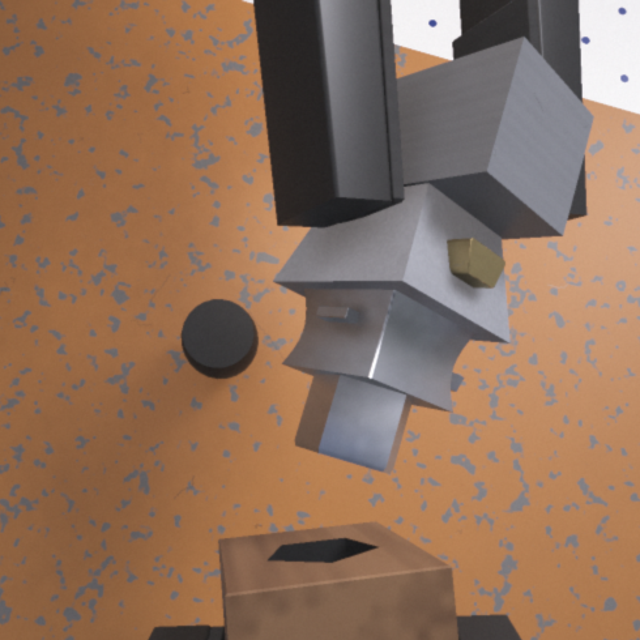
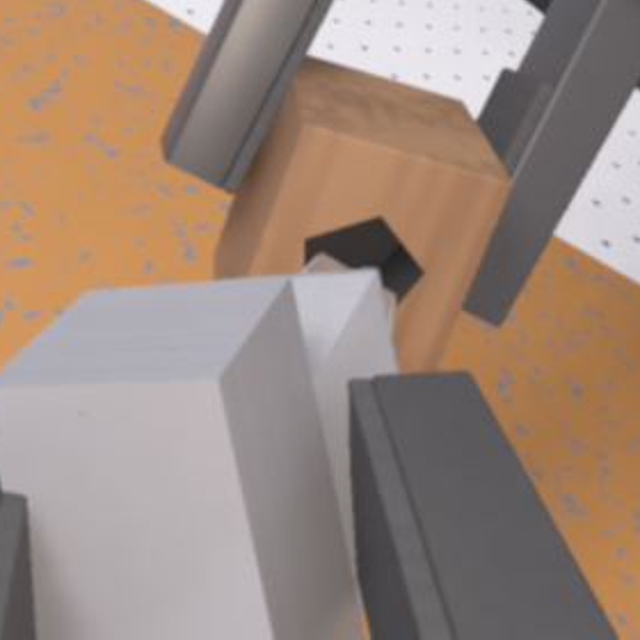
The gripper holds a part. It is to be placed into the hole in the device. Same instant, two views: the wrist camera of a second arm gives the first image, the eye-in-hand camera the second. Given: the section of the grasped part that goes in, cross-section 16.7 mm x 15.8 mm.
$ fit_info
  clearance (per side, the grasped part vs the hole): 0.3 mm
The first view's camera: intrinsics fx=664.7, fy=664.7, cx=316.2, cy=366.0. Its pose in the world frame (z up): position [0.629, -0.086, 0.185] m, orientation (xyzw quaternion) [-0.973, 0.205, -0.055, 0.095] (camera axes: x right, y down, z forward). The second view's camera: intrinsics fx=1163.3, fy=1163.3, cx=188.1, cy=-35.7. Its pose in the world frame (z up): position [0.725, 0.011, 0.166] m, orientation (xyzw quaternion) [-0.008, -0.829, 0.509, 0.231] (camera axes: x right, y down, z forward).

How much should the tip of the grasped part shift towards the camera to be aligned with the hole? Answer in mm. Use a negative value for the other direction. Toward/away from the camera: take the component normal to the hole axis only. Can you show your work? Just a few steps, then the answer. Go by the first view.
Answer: The first view: leading end at (344, 460), hole at (321, 550)
The second view: leading end at (336, 318), hole at (358, 273)
Let g be the gap along the axis, d the offset away from the first view's camera, and s the offset to the right in the first view
s ≈ 4.8 mm
In the first view it looks 13.1 mm out along the axis: 0.98 g + 0.21 d = 13.1
In the second view it looks -4.1 mm across the axis (right is positive): -0.68 d - 0.73 s = -4.1
Solving: g = 13.2 mm, d = 0.9 mm
Final answer: +0.9
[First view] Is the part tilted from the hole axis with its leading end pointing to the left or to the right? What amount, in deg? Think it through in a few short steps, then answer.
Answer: Leading end at (344, 460)
50 mm back along its center line: (429, 166)
If it were straight, that would be at (318, 148)
The difference has a component of 110.8 px to the right
At about 6.15 px/mm, that's 110.8 / 6.15 = 18.0 mm
Its rear end leans asin(18.0 / 50) = 21° that way, so its leading end points to the left
Final answer: 21 deg left
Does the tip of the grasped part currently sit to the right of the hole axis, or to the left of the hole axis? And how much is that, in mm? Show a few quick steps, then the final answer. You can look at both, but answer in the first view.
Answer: Leading end at (344, 460), hole at (321, 550)
Gap along the axis ≈ 13.2 mm
Pushed straight in, it lands at (351, 546)
Its miss has a component of 31.0 px to the right
Scale that way ≈ 6.49 px/mm
Offset = 31.0 / 6.49 = 4.8 mm
Final answer: 4.8 mm right
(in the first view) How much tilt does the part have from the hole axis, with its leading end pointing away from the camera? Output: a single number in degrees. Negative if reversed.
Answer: -4
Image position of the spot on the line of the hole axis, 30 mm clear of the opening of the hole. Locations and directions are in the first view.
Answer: (305, 355)
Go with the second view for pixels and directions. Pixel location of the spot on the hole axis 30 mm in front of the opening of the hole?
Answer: (395, 414)
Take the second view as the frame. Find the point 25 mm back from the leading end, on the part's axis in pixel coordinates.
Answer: (280, 417)
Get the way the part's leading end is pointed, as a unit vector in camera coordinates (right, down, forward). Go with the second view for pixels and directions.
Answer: [0.35, -0.13, 0.93]
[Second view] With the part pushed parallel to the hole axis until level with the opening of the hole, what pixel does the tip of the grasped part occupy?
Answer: (324, 263)
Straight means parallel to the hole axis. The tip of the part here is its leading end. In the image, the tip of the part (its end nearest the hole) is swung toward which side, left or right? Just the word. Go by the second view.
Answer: right
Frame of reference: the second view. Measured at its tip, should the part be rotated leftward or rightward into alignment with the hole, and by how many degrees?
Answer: Leftward, 18°
